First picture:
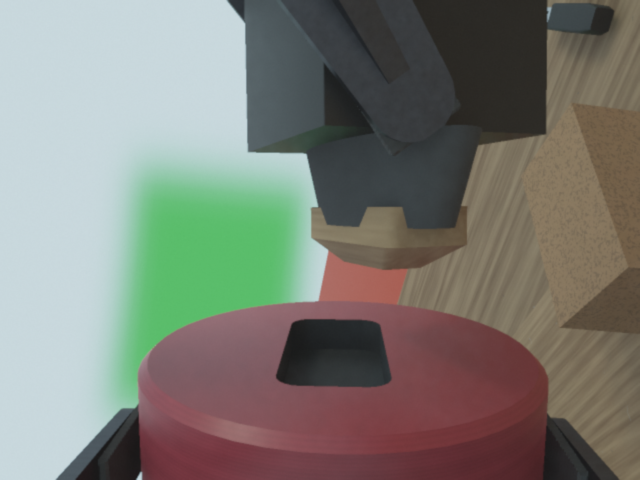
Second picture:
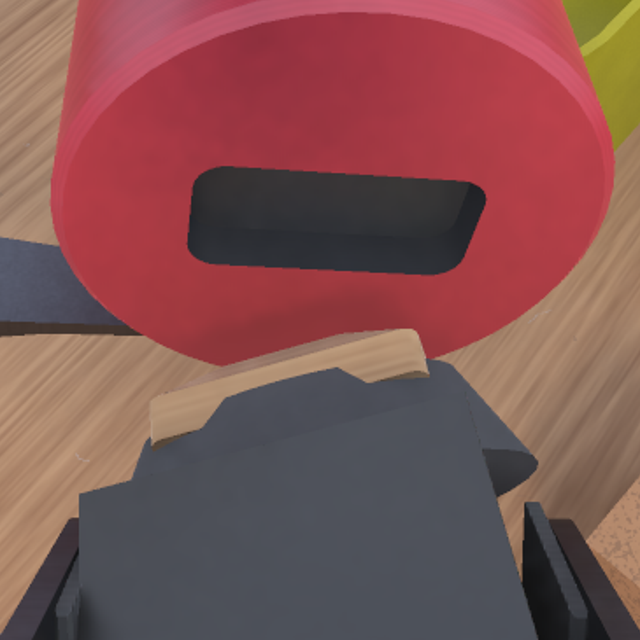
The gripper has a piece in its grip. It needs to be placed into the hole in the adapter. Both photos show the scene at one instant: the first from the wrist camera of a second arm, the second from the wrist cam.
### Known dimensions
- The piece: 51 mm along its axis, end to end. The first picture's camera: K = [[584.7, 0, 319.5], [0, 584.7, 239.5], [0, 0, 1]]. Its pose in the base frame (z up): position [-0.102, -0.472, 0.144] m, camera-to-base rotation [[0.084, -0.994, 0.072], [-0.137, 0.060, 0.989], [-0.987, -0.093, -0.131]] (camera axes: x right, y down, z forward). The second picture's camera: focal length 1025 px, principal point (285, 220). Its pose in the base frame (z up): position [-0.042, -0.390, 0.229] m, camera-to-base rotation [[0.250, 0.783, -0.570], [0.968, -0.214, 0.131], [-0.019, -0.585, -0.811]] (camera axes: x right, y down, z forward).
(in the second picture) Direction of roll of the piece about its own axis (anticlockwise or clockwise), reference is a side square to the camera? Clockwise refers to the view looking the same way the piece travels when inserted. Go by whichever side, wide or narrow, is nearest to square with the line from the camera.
Anticlockwise

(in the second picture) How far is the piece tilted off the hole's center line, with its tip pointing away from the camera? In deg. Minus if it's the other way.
0

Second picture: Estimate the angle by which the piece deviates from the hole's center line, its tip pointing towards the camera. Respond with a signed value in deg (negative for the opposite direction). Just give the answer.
0

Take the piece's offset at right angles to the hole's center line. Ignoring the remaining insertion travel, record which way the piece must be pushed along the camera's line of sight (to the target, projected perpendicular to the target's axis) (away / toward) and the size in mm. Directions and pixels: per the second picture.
Toward, 6.2 mm

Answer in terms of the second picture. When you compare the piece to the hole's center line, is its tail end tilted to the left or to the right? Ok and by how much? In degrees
5 deg right

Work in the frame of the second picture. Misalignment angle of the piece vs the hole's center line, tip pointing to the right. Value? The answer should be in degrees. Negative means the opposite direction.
-5

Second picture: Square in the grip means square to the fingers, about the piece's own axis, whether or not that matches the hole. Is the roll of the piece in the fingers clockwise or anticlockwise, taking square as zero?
Anticlockwise

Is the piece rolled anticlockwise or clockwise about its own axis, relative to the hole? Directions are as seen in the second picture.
Anticlockwise

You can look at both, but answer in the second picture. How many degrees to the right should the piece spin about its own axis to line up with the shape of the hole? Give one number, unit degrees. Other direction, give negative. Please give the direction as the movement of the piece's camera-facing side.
24
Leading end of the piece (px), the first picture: (380, 264)
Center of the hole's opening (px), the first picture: (334, 347)
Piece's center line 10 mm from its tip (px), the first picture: (379, 203)
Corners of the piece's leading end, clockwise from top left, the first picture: (342, 261), (376, 259), (423, 267), (384, 270)
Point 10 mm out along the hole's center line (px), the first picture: (335, 292)
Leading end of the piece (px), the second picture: (289, 365)
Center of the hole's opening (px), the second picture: (334, 224)
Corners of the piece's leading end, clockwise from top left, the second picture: (217, 368), (346, 332), (360, 362), (235, 397)
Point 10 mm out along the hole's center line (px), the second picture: (340, 287)
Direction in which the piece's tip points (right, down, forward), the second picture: [-0.13, -0.73, 0.67]
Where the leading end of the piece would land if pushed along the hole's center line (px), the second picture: (283, 260)
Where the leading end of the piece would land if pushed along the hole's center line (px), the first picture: (378, 358)

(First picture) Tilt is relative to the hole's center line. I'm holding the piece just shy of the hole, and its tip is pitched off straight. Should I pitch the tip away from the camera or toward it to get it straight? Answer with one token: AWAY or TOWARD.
AWAY
